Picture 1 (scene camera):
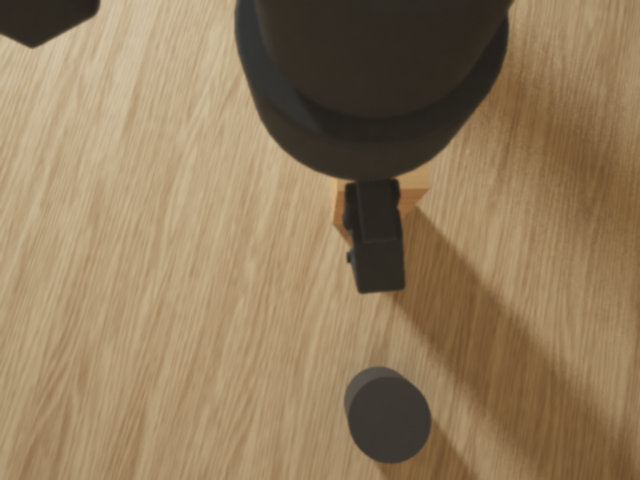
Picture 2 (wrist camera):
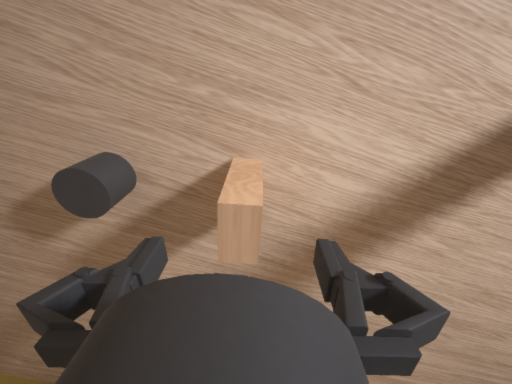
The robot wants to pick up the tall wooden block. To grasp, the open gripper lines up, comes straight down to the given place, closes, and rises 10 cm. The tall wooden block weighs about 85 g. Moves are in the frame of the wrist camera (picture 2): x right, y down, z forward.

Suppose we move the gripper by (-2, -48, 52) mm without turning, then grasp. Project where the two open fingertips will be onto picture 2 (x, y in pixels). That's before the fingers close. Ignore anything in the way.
(191, 166) and (293, 167)

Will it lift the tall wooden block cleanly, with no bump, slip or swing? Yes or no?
No

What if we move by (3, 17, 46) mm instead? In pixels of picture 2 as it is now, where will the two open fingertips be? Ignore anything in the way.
(196, 256) and (302, 258)

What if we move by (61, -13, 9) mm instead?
(282, 221) and (420, 223)

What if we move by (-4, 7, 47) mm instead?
(186, 242) and (291, 243)

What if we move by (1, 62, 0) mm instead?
(169, 368) and (317, 372)

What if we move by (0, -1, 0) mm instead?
(166, 247) and (314, 249)

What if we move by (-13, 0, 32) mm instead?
(166, 236) and (282, 238)

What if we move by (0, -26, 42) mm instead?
(190, 196) and (298, 198)
